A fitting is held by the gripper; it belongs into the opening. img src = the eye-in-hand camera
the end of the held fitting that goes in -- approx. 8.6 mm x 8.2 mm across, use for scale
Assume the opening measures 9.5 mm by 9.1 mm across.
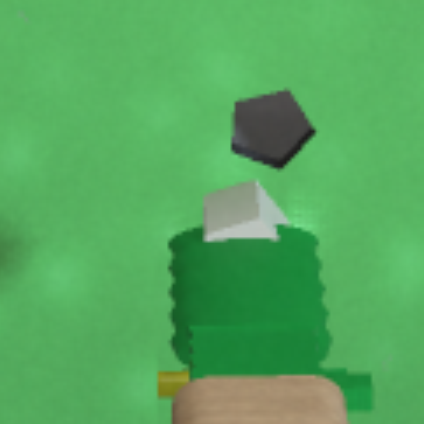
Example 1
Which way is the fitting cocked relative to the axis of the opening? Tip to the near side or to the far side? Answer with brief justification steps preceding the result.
Tip at (240, 210)
30 mm back along its center line: (254, 371)
If it were straight, that would be at (244, 361)
The difference has a component of 11.3 px to the far side
At about 10.12 px/mm, that's 11.3 / 10.12 = 1.1 mm
Its back end leans asin(1.1 / 30) = 2° that way, so its tip points to the near side
Final answer: Near side

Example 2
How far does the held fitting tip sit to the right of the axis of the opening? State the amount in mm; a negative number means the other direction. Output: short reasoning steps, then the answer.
Tip at (240, 210), opening at (270, 129)
Gap along the axis ≈ 24.1 mm
Pushed straight in, it lands at (237, 113)
Its miss has a component of 31.7 px left
Scale that way ≈ 9.32 px/mm
Offset = 31.7 / 9.32 = 3.4 mm
Final answer: -3.4

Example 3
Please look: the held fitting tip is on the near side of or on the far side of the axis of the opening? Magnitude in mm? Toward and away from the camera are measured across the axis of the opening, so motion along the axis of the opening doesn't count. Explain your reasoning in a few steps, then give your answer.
Tip at (240, 210), opening at (270, 129)
Gap along the axis ≈ 24.1 mm
Pushed straight in, it lands at (237, 113)
Its miss has a component of 17.3 px to the near side
Scale that way ≈ 8.61 px/mm
Offset = 17.3 / 8.61 = 2.0 mm
Final answer: Near side, 2.0 mm

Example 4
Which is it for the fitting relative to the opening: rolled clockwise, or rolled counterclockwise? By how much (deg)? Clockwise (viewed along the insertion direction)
Counterclockwise, 4°

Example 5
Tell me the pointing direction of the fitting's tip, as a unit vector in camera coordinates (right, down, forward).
[-0.05, -0.52, 0.85]
